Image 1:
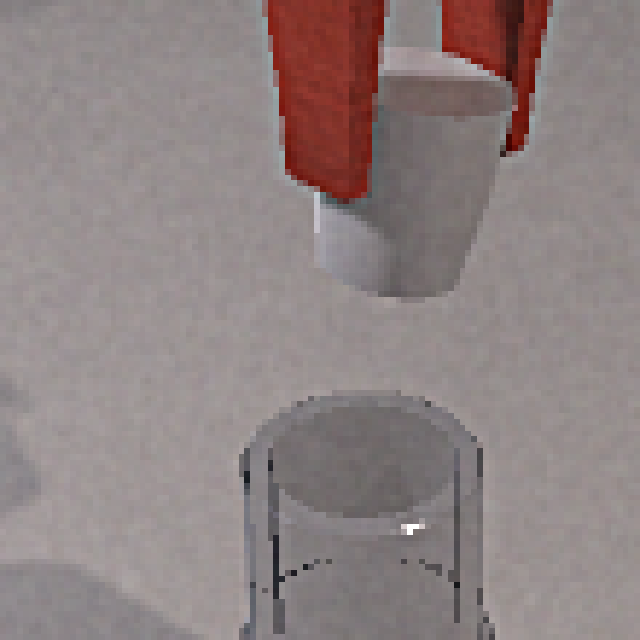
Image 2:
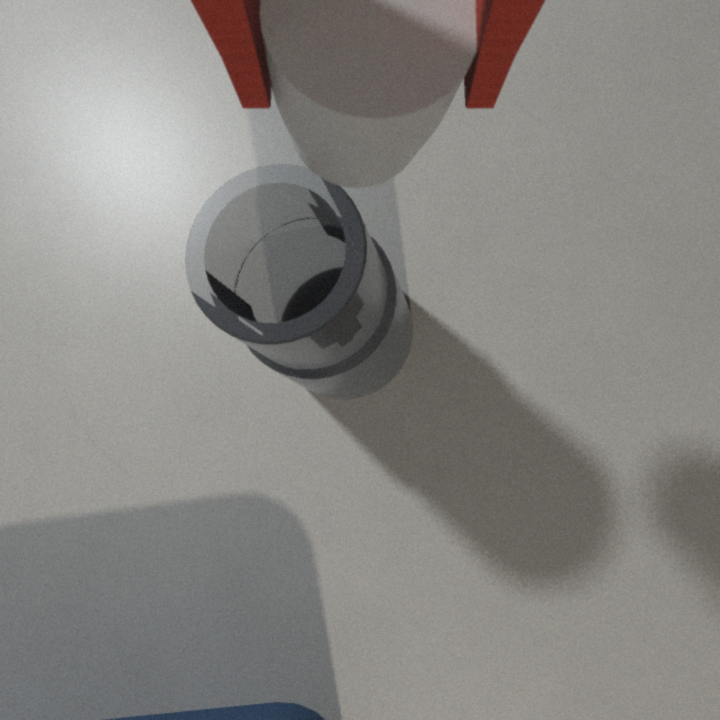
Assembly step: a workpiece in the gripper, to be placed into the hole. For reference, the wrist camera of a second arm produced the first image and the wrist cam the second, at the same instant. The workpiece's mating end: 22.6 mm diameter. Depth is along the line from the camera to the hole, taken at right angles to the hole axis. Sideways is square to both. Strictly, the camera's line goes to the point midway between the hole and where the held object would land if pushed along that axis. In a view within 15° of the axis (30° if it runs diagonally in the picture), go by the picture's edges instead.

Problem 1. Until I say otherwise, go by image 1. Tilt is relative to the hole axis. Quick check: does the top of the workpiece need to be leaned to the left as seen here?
Yes.
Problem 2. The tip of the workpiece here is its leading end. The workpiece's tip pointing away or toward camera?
toward
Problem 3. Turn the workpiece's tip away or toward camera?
away
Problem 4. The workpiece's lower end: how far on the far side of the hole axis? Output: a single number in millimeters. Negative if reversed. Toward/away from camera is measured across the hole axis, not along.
20.0
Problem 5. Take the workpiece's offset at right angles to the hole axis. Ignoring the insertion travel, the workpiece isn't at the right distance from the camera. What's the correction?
Bring it closer to the camera.
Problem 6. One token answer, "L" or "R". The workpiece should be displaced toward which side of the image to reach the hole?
L
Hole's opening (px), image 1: x=363, y=459
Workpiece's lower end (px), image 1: x=387, y=267
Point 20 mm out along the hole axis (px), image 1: x=360, y=326
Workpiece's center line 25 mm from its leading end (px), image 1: x=420, y=83
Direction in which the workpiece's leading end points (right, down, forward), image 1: [-0.18, 0.88, 0.43]
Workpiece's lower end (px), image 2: x=355, y=125
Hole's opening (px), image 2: x=273, y=251
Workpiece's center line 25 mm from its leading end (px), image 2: x=371, y=17
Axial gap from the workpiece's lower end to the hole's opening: 15.6 mm
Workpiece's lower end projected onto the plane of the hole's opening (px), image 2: x=370, y=170
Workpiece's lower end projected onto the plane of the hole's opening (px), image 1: x=389, y=367
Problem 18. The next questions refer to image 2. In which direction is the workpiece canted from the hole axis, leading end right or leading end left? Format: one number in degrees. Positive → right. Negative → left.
-12
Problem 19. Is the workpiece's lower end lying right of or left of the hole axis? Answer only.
Right
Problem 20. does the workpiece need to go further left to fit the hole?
yes
